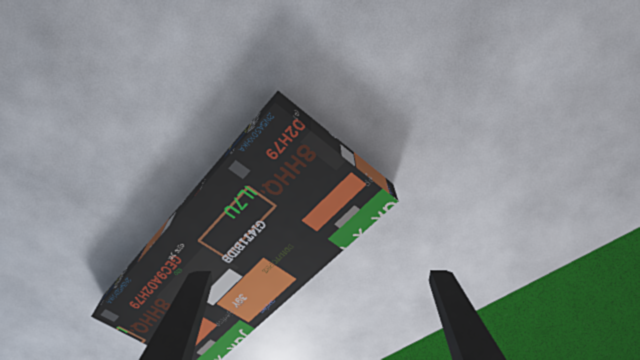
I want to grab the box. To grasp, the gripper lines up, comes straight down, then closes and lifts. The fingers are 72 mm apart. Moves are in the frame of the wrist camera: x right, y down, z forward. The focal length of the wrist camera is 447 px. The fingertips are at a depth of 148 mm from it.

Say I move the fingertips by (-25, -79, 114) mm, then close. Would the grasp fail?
Yes.

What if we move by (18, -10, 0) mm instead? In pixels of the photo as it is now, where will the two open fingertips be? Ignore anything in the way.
(265, 245) and (482, 244)

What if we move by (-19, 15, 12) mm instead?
(167, 310) and (369, 309)

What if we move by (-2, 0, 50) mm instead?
(235, 251) and (398, 251)

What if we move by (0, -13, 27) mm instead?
(228, 227) and (412, 227)

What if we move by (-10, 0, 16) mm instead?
(194, 266) and (391, 266)

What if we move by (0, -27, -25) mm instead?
(190, 196) and (450, 195)

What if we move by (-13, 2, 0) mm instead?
(172, 281) and (389, 280)

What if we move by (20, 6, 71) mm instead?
(288, 256) and (434, 255)
